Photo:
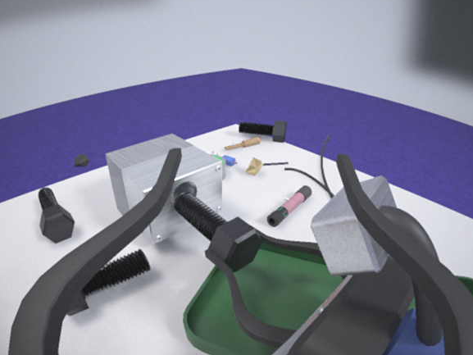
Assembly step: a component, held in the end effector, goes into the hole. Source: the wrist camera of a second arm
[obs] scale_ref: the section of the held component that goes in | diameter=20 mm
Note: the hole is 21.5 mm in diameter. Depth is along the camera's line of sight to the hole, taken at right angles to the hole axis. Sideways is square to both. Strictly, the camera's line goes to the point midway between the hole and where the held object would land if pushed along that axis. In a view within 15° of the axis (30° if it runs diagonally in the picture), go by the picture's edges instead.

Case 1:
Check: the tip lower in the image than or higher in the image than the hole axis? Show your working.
Tip at (183, 201), hole at (184, 195)
Gap along the axis ≈ 1.9 mm
Pushed straight in, it lands at (181, 200)
Its miss has a component of 5.9 px down in the image
Scale that way ≈ 1.19 px/mm
Offset = 5.9 / 1.19 = 5.0 mm
Final answer: Lower
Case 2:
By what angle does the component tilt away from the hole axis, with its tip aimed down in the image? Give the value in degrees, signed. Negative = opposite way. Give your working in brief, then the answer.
Tip at (183, 201)
50 mm back along its center line: (220, 232)
If it were straight, that would be at (222, 231)
The difference has a component of 1.7 px down in the image
At about 1.38 px/mm, that's 1.7 / 1.38 = 1.2 mm
Its tail end leans asin(1.2 / 50) = 1° that way, so its tip points up in the image
Final answer: -1
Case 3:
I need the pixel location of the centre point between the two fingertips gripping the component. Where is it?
(227, 239)
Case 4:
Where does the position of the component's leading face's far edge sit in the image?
(189, 206)
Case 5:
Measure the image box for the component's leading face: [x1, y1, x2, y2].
[173, 191, 192, 211]
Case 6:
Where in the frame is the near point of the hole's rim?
(177, 189)
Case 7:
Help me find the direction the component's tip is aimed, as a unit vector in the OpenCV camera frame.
[-0.65, -0.34, 0.68]
